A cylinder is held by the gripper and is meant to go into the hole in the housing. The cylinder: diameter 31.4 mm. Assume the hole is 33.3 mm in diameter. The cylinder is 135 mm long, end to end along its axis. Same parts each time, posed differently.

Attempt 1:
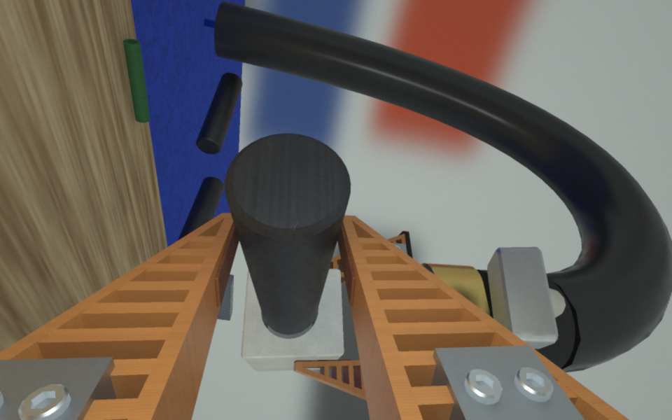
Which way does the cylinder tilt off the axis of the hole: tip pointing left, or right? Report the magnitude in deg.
0 deg
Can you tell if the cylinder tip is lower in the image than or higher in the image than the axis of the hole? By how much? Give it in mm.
0.0 mm
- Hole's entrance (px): [289, 309]
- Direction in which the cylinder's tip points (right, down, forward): [-0.12, 0.47, 0.88]

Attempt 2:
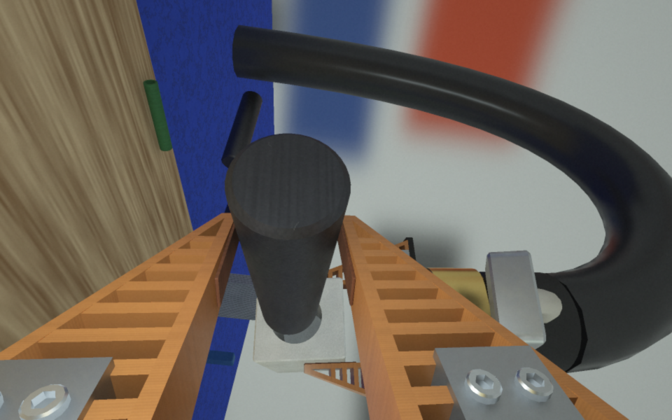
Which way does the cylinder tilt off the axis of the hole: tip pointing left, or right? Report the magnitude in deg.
7 deg left
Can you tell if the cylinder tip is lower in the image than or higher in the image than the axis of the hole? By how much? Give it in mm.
0.4 mm lower
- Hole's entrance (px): [296, 316]
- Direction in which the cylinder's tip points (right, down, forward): [-0.12, 0.47, 0.88]

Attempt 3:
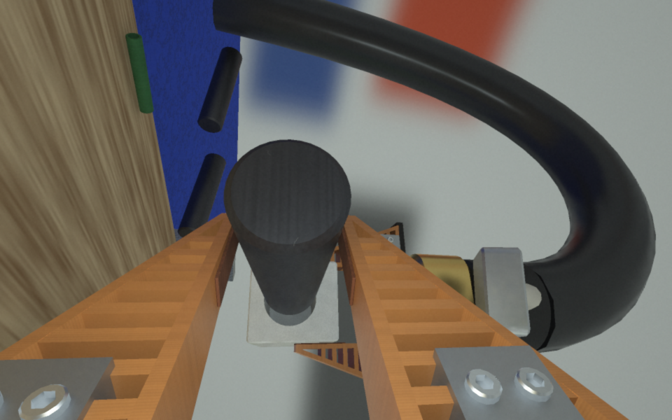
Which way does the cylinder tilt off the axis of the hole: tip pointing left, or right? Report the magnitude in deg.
0 deg
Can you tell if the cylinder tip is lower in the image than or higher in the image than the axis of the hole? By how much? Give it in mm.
3.0 mm higher
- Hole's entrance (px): [290, 298]
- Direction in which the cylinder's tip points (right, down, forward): [-0.12, 0.37, 0.92]

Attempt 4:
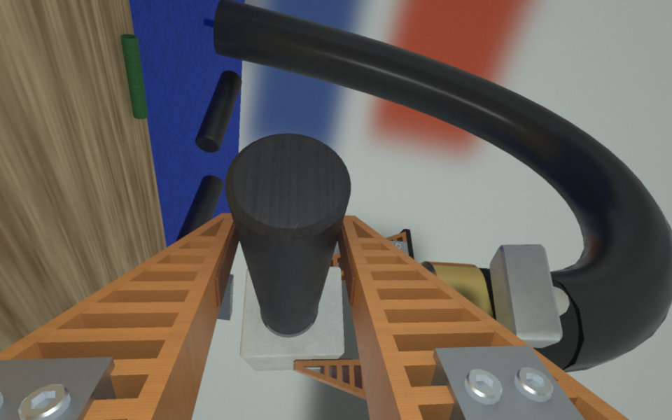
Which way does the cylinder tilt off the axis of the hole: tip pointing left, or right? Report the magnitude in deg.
0 deg
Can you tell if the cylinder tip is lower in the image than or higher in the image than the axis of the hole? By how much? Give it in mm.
0.0 mm
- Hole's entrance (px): [289, 307]
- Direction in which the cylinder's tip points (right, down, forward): [-0.12, 0.46, 0.88]
